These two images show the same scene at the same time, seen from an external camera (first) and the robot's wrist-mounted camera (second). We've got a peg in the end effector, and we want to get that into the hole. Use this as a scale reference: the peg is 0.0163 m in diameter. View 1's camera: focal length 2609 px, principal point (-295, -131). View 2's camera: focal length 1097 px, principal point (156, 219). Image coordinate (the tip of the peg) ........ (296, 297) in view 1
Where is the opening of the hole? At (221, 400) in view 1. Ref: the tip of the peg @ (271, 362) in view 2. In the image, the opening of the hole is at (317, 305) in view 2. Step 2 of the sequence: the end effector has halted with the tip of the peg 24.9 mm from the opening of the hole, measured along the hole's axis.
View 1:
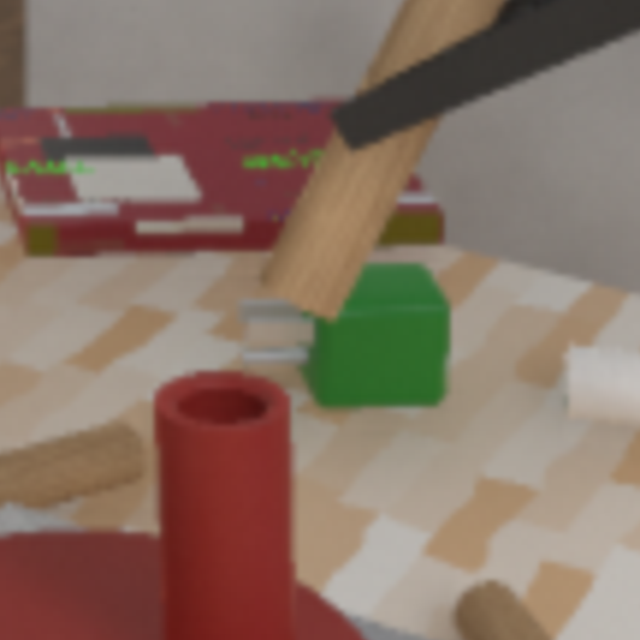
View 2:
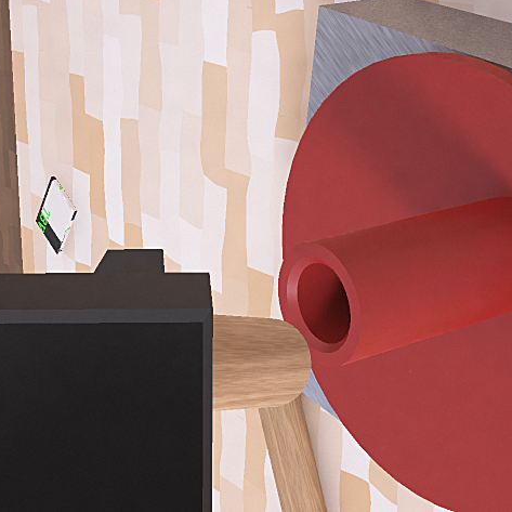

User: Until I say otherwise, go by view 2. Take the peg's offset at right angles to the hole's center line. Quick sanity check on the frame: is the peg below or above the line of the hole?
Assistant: Below

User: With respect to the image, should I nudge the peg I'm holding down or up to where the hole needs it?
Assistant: up

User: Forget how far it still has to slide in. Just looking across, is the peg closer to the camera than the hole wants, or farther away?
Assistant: closer

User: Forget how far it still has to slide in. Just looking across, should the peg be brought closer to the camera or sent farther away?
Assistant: farther away

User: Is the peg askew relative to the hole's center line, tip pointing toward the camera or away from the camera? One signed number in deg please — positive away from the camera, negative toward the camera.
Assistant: 30

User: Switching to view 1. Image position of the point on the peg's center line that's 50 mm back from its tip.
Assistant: (418, 66)

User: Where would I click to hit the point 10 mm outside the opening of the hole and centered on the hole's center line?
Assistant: (220, 353)

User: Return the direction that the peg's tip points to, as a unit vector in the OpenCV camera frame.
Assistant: [-0.43, 0.89, 0.13]

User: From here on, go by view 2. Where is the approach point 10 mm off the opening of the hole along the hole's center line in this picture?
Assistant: (279, 315)

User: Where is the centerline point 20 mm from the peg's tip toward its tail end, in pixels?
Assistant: (217, 362)

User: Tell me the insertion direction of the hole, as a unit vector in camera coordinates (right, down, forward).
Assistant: [0.85, -0.17, 0.50]

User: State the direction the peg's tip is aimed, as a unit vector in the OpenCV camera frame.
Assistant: [0.54, 0.11, 0.83]

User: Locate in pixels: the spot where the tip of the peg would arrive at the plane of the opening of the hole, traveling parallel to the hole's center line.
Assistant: (371, 332)

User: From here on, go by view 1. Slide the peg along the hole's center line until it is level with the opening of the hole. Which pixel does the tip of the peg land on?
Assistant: (299, 417)
